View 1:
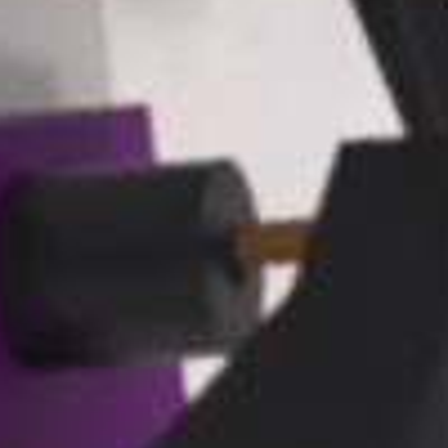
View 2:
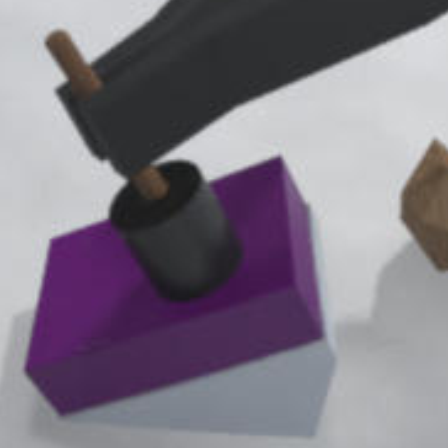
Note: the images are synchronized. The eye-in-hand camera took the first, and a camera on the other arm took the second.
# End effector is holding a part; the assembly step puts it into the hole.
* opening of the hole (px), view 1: (235, 256)
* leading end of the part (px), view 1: (233, 247)
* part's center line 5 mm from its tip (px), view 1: (284, 242)
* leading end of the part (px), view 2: (158, 195)
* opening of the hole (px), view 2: (154, 194)
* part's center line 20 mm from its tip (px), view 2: (106, 116)
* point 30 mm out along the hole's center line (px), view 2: (78, 70)
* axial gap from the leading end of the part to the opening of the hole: 0 mm
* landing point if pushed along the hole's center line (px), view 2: (158, 195)
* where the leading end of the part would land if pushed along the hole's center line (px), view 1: (231, 247)

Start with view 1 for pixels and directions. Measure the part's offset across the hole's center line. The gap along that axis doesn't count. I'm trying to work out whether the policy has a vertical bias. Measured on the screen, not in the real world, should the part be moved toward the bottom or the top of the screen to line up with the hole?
Bottom

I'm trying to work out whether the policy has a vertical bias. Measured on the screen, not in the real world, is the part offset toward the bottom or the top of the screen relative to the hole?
Top

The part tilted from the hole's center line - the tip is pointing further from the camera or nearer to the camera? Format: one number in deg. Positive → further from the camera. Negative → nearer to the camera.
-1

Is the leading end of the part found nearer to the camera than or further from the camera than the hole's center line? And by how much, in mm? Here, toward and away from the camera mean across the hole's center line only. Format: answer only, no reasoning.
1 mm nearer

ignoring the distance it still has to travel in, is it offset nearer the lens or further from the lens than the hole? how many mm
nearer the lens, 1 mm
